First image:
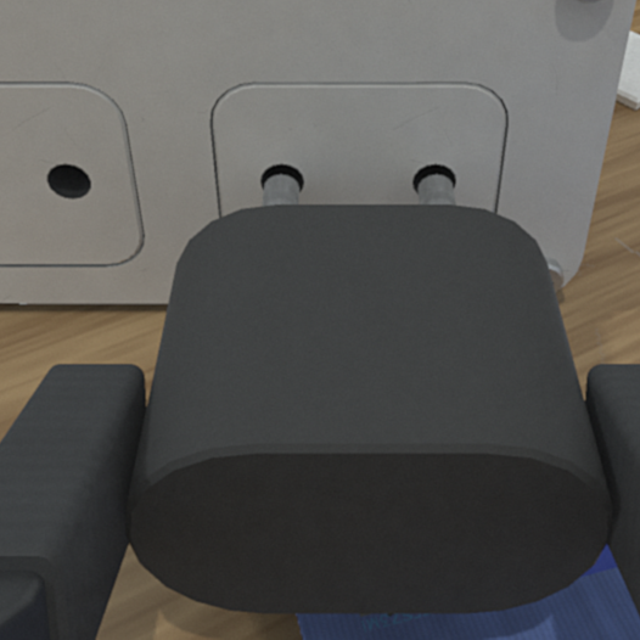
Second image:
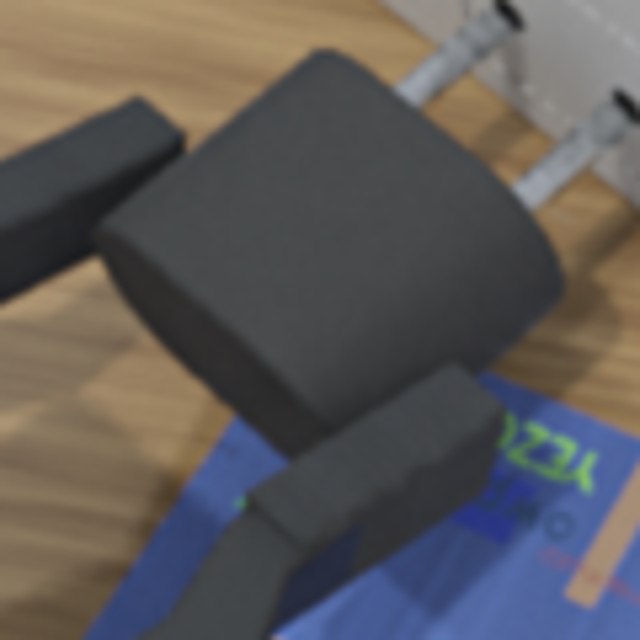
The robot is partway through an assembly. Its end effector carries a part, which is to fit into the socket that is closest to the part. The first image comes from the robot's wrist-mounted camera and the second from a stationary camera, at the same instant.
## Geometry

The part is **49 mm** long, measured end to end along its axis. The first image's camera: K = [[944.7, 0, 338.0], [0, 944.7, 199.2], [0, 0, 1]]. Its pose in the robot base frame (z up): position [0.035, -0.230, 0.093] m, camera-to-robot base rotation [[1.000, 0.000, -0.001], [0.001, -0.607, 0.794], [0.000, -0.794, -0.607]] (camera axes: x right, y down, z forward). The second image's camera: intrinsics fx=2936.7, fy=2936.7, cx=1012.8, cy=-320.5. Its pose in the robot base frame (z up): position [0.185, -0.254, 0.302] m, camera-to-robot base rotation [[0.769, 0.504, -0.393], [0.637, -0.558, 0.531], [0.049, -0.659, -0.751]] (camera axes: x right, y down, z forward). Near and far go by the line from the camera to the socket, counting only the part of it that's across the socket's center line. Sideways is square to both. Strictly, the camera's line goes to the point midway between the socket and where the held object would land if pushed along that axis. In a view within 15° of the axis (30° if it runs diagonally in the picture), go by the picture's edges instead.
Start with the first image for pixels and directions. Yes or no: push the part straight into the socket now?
Yes. It's lined up and straight, so guide it straight in.
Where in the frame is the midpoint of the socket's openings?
(358, 181)
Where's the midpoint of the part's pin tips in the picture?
(358, 186)
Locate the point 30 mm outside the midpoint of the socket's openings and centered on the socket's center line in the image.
(363, 359)
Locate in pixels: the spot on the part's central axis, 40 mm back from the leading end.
(366, 450)
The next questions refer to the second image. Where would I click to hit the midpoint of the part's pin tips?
(560, 66)
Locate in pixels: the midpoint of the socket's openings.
(568, 60)
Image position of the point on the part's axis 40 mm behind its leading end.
(287, 304)
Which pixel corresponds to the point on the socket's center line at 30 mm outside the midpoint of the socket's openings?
(367, 235)
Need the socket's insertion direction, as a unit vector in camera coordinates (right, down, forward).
[0.64, -0.56, 0.53]
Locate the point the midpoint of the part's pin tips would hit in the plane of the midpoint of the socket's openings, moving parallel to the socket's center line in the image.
(568, 59)
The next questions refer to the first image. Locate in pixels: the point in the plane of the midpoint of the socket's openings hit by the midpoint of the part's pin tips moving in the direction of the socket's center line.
(358, 180)
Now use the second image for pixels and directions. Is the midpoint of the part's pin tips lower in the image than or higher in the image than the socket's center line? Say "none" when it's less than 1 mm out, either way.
none
